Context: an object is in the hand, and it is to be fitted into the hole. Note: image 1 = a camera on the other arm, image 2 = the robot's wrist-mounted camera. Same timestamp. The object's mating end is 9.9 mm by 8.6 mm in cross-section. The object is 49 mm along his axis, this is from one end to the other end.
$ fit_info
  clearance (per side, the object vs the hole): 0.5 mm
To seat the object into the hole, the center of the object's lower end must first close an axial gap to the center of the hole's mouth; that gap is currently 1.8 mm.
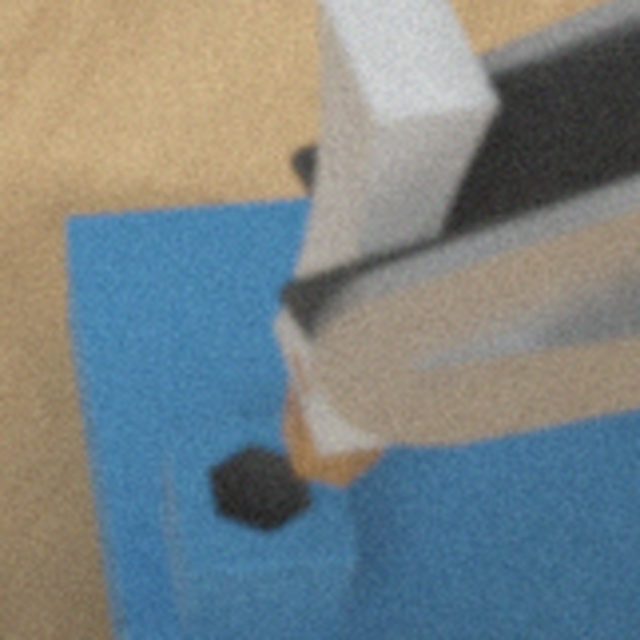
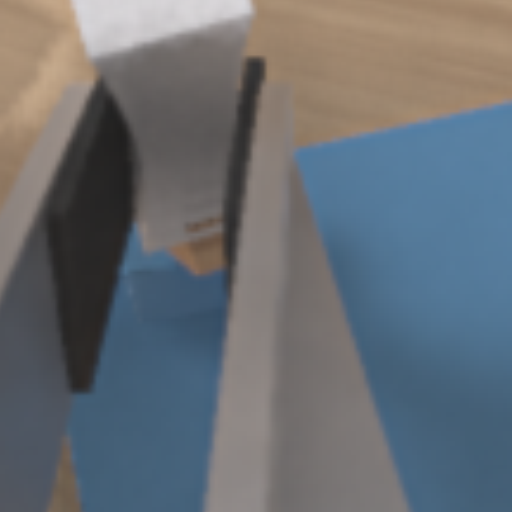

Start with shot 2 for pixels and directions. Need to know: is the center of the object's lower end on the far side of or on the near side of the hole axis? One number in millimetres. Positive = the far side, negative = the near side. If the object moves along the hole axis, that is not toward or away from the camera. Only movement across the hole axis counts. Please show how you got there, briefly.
Shot 2: bottom at (207, 243), hole at (180, 204)
Shot 1: bottom at (330, 451), hole at (260, 488)
Let g be the gap along the axis, d the offset away from shot 2's camera, and s the offset to the right in shot 2
s ≈ 2.3 mm
In shot 2 it looks -5.3 mm out along the axis: 0.49 g + 0.87 d - 0.01 s = -5.3
In shot 1 it looks 4.3 mm out along the axis: 0.59 g - 0.22 d + 0.78 s = 4.3
Solving: g = 1.6 mm, d = -7.0 mm
So: -7.0
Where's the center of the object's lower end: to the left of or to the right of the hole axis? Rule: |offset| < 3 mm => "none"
none
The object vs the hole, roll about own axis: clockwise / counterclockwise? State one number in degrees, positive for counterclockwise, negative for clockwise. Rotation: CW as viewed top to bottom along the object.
+5
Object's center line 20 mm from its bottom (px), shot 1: (355, 310)
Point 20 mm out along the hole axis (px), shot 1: (277, 351)
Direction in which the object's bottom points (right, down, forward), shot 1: [-0.03, 0.53, 0.85]
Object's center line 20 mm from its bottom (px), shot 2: (190, 159)
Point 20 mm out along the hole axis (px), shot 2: (161, 119)
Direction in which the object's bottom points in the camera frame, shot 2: [-0.05, 0.61, 0.79]
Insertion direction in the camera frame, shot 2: [-0.05, 0.61, 0.79]
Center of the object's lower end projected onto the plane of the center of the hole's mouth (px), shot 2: (209, 250)
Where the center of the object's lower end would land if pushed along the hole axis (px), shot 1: (328, 462)
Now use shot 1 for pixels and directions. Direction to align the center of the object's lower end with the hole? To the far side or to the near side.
Near side
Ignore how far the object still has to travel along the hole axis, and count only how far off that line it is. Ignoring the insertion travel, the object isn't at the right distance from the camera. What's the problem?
It's too far from the camera.
